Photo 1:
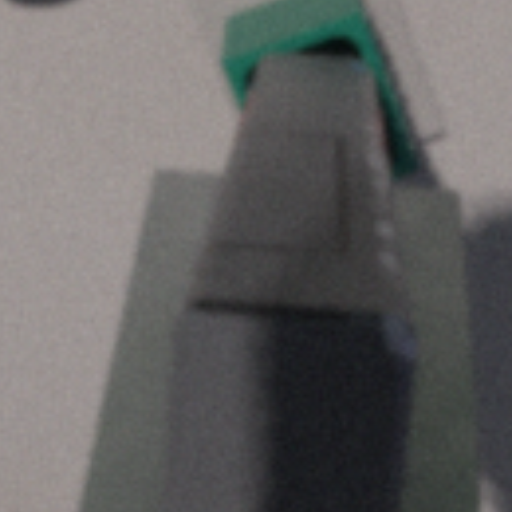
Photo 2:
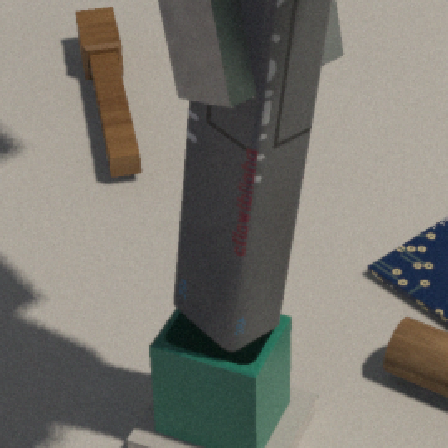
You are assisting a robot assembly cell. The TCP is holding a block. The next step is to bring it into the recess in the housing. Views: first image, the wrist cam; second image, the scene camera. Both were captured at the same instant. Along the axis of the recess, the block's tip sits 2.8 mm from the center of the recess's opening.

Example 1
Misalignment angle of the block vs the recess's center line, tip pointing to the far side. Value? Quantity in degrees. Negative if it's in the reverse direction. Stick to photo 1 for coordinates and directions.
+6
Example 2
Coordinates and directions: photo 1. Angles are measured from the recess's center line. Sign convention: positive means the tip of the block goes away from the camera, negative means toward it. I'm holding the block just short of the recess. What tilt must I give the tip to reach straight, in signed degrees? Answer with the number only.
-6
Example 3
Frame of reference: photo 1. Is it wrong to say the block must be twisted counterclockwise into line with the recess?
No
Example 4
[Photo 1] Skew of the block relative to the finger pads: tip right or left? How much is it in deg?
0°
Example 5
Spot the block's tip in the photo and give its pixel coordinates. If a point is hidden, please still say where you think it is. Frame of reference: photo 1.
[310, 126]
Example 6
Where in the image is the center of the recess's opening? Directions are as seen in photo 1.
[321, 118]
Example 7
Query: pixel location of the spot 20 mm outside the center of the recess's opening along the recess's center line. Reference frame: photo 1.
[327, 179]
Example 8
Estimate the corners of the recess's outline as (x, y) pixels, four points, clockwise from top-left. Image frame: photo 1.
[237, 70], [353, 28], [404, 164], [290, 205]
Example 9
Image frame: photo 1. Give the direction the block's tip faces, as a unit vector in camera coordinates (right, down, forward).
[0.03, -0.03, 1.00]
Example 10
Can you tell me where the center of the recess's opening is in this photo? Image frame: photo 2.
[220, 329]
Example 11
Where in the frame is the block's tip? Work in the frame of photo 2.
[225, 314]
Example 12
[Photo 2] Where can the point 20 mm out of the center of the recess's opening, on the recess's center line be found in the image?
[218, 240]
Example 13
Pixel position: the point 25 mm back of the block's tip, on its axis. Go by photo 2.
[239, 203]
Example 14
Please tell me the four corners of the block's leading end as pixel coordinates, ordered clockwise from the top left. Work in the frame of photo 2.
[174, 304], [221, 278], [277, 324], [229, 352]
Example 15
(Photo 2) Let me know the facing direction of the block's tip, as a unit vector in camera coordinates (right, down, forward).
[-0.05, 0.73, 0.68]
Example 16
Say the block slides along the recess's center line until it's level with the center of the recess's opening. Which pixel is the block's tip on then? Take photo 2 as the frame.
[226, 326]
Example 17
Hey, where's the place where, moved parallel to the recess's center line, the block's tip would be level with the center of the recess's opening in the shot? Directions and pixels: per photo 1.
[310, 118]
